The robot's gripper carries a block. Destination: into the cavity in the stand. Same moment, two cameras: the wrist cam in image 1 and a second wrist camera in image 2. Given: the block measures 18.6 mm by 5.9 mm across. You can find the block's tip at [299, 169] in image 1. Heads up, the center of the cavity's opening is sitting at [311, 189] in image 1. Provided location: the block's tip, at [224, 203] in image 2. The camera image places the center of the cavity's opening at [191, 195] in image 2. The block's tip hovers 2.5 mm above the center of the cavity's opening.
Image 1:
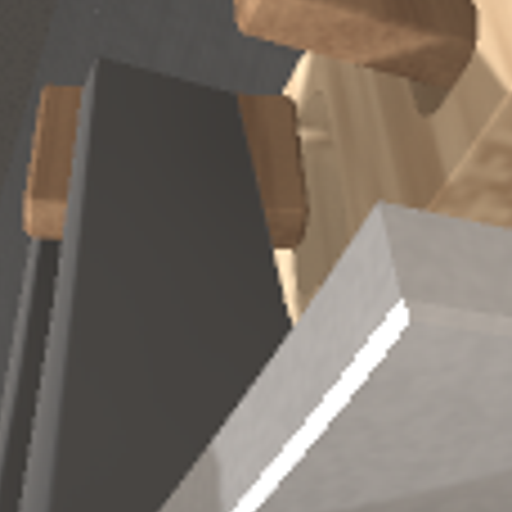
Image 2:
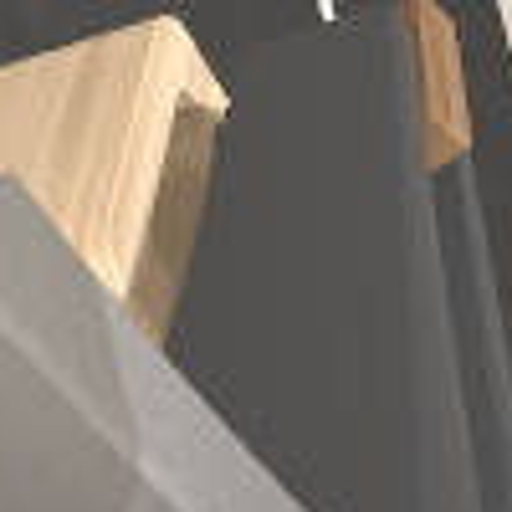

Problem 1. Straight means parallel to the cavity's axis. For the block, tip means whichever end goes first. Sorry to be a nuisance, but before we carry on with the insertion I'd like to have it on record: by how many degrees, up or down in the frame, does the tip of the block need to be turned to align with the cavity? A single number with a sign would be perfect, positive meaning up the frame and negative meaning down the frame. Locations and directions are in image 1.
-12°

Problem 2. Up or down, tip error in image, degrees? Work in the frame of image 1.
Up 12°

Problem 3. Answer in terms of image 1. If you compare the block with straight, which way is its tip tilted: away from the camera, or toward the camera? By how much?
Toward the camera, 13 degrees

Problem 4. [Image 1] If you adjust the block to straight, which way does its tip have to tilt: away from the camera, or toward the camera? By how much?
Away from the camera, 13 degrees

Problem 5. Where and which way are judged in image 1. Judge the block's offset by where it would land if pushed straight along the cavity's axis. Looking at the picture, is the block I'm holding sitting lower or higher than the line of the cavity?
higher

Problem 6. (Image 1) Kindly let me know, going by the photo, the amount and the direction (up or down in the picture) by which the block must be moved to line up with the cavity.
Down, 1.8 mm
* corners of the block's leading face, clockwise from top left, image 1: [295, 101], [309, 211], [303, 242], [290, 132]
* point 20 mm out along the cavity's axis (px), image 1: [135, 145]
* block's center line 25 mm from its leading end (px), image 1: [62, 159]
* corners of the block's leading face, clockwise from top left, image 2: [213, 133], [243, 157], [235, 278], [202, 254]
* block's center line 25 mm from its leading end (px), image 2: [421, 79]
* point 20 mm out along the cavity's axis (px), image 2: [378, 142]
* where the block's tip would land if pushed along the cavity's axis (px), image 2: [202, 209]
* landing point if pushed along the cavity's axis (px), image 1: [320, 174]

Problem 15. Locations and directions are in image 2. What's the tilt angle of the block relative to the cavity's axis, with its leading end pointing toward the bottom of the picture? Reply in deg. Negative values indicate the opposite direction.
14

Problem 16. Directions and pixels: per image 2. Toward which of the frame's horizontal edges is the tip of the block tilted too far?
Toward the bottom edge
